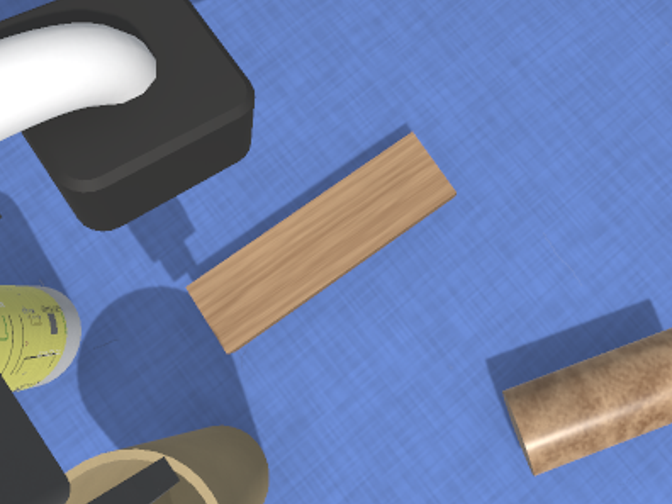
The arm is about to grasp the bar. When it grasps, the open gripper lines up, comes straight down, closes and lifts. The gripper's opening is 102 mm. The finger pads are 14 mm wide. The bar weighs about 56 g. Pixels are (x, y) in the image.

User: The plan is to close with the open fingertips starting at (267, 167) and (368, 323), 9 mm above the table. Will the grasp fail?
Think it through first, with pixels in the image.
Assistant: Way in: clear.
The fingers overlap it by 6 mm from their tips.
Width at the pads: 41 mm
Once gripped, the pads press on it head-on.
Weight: about 56 g
Center of mass: (325, 240), 5 mm horizontally from the middle of where it's gripped
The pads can hold that.
Answer: No
